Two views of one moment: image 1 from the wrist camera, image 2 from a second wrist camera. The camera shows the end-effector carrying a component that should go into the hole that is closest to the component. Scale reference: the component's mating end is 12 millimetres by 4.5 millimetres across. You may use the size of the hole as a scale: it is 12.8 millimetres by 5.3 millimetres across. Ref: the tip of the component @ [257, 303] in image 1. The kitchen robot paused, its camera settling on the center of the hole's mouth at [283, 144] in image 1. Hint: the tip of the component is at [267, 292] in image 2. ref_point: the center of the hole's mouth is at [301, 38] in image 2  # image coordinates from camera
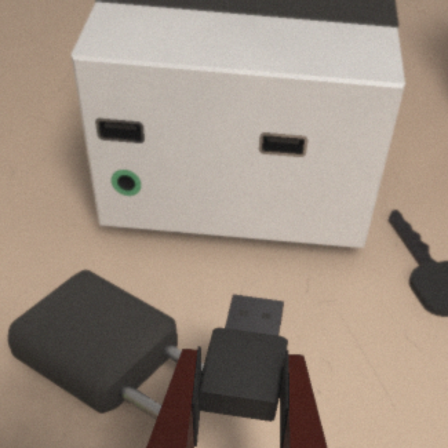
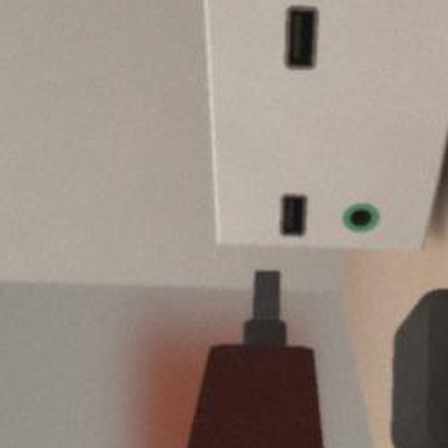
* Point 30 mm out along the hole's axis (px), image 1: [279, 206]
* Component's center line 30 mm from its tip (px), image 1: [236, 406]
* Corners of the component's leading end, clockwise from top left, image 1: [232, 293], [284, 300], [282, 314], [232, 307]
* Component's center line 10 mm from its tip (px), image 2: [266, 338]
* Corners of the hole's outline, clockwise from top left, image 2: [290, 9], [314, 10], [311, 66], [288, 65]
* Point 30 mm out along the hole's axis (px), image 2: [299, 122]
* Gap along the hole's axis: 73 mm
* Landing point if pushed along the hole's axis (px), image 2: [279, 53]
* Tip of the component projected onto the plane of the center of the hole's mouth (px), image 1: [272, 129]
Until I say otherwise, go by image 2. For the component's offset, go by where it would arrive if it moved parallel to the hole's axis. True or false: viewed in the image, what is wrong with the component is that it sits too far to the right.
False
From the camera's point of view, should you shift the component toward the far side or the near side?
The near side
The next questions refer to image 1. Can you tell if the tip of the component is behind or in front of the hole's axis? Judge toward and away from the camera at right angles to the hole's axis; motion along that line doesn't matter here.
In front
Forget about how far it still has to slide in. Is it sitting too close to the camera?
Yes
